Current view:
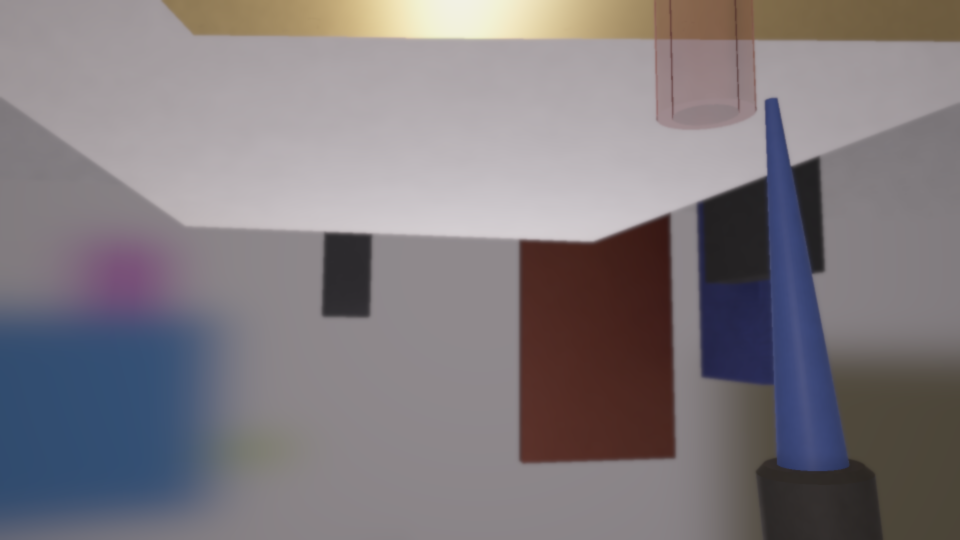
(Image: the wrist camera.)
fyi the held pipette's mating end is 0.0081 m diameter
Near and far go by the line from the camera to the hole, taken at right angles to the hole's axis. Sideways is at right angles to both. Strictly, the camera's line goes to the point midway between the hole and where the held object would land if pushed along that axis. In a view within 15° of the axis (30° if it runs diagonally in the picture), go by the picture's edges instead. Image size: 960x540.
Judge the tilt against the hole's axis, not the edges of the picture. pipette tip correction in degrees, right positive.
3.9

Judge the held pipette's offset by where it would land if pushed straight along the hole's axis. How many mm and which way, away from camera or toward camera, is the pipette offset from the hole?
7.1 mm toward the camera.

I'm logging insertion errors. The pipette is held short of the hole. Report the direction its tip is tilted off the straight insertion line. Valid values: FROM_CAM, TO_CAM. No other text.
TO_CAM

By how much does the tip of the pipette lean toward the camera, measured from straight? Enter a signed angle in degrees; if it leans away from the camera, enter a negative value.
1.7°

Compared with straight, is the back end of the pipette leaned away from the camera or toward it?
Away from the camera

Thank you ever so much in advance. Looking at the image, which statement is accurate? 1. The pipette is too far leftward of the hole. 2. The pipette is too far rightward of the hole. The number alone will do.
2

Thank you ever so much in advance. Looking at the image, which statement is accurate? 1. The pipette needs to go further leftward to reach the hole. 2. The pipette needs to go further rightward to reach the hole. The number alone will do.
1
